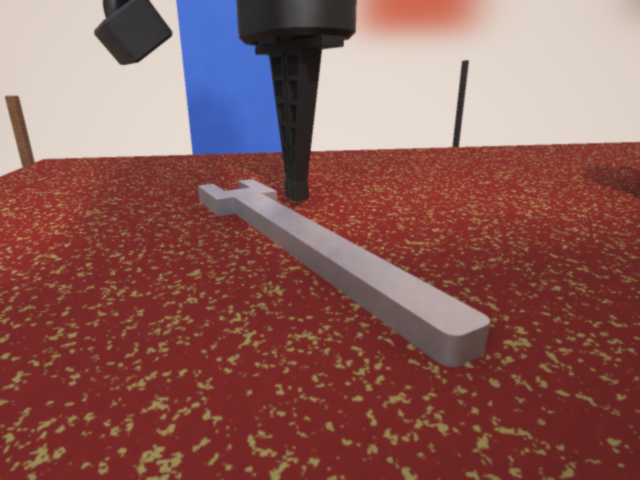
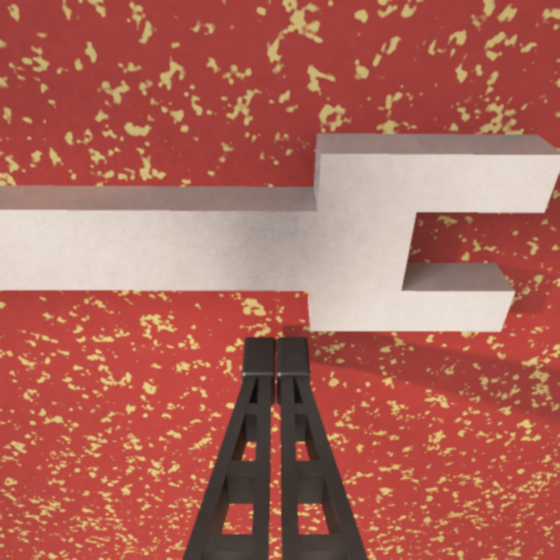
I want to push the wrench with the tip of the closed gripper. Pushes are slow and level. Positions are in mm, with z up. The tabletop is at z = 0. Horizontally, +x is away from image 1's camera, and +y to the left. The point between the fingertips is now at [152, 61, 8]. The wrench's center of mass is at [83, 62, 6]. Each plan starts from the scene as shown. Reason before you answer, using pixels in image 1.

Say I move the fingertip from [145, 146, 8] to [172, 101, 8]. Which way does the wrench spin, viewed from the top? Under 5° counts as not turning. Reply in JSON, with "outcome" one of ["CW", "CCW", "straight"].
Center of mass: [289, 229]
Path: [182, 199] to [249, 190]
Looking along the push, its line passes 97 mm left of the center of mass.
Pushing on the left turns it clockwise.
Answer: {"outcome": "CW"}

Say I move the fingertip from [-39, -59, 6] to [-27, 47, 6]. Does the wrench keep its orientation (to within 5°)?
Center of mass: [289, 229]
Path: [612, 346] to [307, 326]
Looking along the push, its line passes 107 mm left of the center of mass.
Pushing on the left turns it clockwise.
Answer: No

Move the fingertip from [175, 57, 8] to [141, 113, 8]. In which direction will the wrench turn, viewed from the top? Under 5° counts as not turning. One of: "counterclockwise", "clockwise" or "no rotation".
Center of mass: [289, 229]
Path: [302, 190] to [225, 201]
Looking along the push, its line passes 77 mm right of the center of mass.
Pushing on the right turns it counterclockwise.
Answer: counterclockwise
